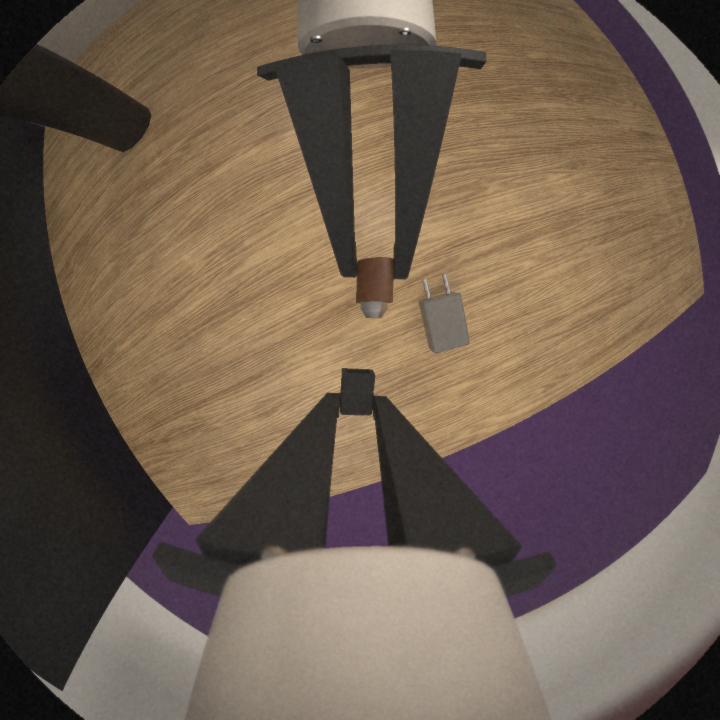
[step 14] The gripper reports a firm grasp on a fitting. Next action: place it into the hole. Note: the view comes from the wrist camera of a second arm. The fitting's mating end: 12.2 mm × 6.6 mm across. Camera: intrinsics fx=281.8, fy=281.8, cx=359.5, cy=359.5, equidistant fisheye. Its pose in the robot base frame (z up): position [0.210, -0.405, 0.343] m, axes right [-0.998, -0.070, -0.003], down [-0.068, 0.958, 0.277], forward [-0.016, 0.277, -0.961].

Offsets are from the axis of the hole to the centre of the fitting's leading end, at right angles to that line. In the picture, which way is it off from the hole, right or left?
right
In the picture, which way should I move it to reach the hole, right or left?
left
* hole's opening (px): (358, 371)
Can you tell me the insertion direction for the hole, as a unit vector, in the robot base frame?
[0.00, 1.00, 0.06]
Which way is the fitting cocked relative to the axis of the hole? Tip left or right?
right
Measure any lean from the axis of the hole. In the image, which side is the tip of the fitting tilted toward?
Right
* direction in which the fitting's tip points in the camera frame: [-0.03, 0.99, 0.10]
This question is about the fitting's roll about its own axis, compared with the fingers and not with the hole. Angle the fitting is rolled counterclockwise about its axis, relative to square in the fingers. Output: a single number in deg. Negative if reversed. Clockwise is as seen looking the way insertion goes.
-25
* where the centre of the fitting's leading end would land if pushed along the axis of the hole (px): (369, 374)
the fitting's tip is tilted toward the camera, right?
yes
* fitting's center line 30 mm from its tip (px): (375, 260)
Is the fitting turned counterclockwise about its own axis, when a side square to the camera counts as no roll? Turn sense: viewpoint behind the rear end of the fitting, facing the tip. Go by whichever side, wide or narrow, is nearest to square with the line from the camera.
no
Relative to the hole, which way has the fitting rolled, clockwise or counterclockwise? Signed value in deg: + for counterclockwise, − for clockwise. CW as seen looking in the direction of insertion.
-40
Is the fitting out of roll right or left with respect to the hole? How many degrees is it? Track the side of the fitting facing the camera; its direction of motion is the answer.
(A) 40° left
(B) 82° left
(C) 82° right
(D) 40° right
A
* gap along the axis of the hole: 29.9 mm
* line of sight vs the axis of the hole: 75°
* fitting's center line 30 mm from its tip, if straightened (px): (377, 259)
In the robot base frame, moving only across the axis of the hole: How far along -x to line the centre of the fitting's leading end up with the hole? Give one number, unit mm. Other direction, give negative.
-5.8
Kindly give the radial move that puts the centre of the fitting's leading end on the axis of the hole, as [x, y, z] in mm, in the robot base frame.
[5.8, 0.3, -4.9]
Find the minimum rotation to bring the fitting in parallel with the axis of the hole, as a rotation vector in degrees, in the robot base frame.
[-7, 0, -2]
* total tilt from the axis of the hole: 7°
